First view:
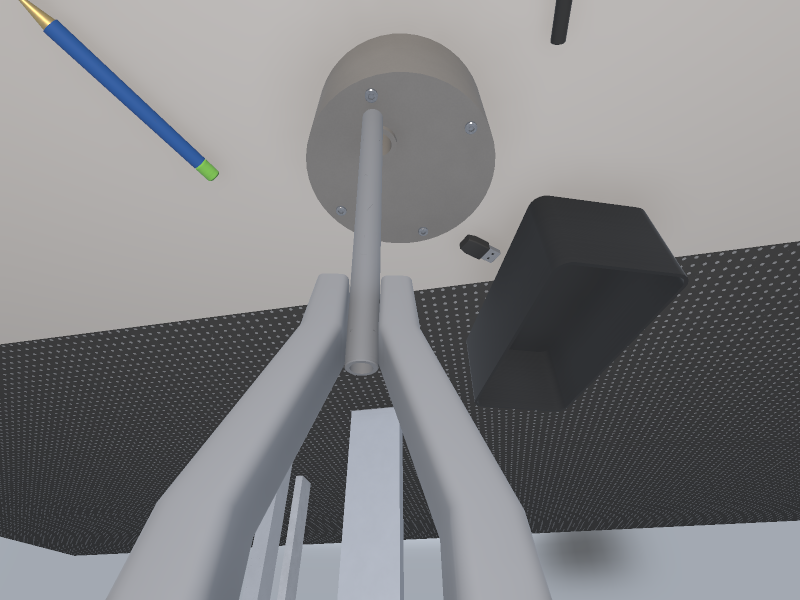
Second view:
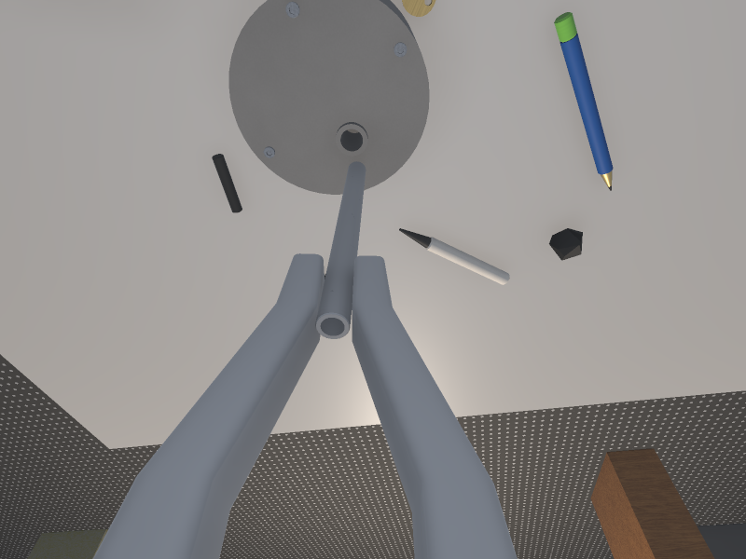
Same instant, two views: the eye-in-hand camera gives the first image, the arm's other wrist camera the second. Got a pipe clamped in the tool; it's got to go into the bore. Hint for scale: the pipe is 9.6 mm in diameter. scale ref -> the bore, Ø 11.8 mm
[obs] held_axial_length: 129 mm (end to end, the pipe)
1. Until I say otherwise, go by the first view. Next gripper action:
Swing the pipe's tail end 5° closer to the camera, pivoting on its tip. Move the pipe 4.1 mm right and 14.6 mm farther from the camera. Then guide it straight in.
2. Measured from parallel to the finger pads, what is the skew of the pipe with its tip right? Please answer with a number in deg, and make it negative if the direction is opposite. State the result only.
-1
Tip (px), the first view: (372, 118)
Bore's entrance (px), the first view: (379, 144)
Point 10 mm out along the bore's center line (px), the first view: (379, 155)
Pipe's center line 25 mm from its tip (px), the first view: (371, 150)
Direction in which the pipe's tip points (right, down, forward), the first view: [-0.01, -0.80, 0.59]
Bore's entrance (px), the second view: (351, 140)
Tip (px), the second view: (356, 170)
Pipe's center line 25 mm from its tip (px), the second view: (354, 187)
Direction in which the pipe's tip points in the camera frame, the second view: [0.02, -0.56, 0.83]
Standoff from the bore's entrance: 3.6 mm
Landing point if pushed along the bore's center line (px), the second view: (357, 167)
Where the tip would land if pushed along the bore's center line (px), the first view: (373, 115)
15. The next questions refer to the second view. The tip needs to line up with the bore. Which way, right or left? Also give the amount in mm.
4.7 mm left
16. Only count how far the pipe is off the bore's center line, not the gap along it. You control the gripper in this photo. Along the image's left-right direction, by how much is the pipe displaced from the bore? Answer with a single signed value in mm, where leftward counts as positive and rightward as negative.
-4.7 mm
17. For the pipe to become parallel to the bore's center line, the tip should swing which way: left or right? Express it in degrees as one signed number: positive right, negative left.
-1
